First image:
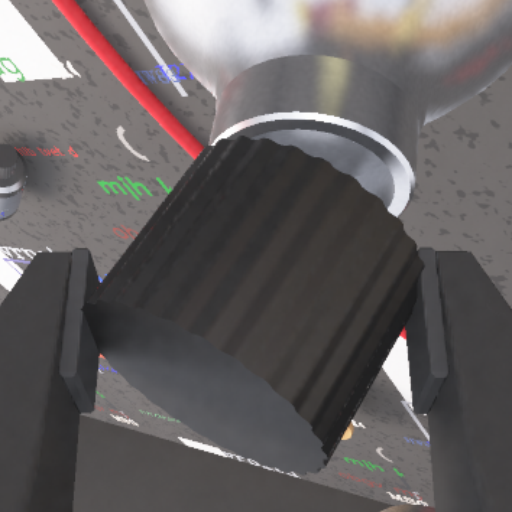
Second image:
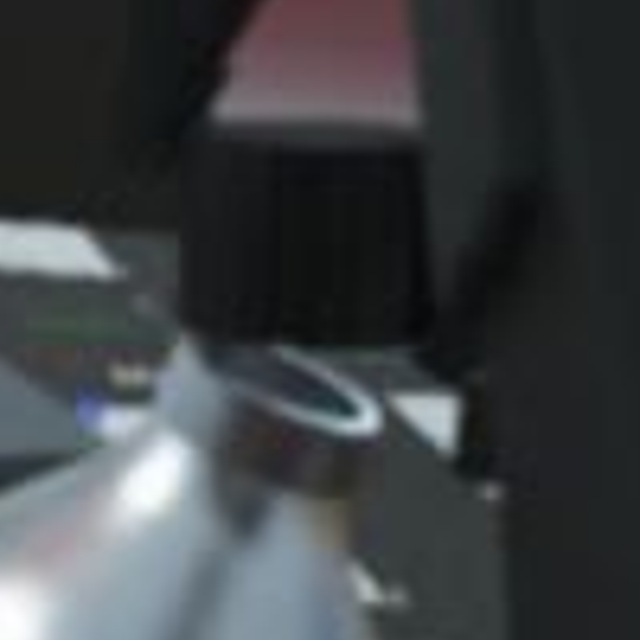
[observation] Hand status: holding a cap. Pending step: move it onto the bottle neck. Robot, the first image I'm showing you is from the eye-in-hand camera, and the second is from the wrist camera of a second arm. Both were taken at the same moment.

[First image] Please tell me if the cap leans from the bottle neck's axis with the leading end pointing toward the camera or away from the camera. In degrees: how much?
Toward, 1°

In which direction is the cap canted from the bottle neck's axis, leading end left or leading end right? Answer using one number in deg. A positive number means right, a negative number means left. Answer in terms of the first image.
22

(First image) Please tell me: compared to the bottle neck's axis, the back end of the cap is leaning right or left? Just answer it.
Left
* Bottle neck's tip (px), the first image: [307, 185]
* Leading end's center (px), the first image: [304, 233]
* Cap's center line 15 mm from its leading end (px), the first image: [239, 331]
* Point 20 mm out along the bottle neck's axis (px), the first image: [285, 329]
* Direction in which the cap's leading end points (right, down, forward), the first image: [0.51, -0.76, 0.40]
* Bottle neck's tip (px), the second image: [281, 378]
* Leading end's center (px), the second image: [308, 327]
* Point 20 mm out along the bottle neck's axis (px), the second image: [346, 228]
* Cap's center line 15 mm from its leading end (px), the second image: [310, 202]
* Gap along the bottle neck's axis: 7 mm
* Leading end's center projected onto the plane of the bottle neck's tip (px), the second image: [285, 379]
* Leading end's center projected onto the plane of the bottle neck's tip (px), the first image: [311, 185]
